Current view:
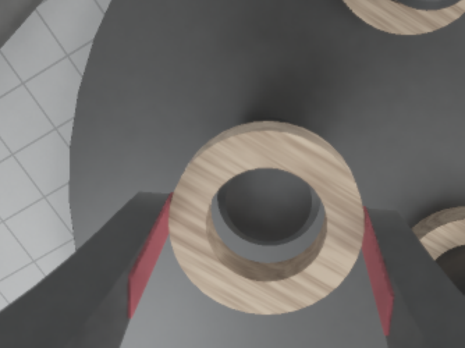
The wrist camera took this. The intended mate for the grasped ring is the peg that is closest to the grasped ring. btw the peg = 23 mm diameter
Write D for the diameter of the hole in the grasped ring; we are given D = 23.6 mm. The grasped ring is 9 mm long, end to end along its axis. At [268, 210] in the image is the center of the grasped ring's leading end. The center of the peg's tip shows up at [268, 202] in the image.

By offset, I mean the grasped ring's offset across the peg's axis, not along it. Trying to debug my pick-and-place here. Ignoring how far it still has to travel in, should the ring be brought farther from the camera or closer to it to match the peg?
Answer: Farther
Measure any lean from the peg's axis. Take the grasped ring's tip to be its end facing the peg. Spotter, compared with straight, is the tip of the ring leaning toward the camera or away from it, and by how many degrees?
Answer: Away from the camera, 2.3°
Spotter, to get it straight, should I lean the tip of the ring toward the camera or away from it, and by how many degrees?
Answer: Toward the camera, 2.3°
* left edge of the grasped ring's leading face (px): [176, 203]
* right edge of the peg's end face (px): [311, 205]
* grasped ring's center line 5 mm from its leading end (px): [267, 219]
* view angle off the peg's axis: 22.2°
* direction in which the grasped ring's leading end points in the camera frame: [-0.01, -0.24, 0.97]
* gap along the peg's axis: 7.4 mm
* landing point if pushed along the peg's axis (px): [269, 196]
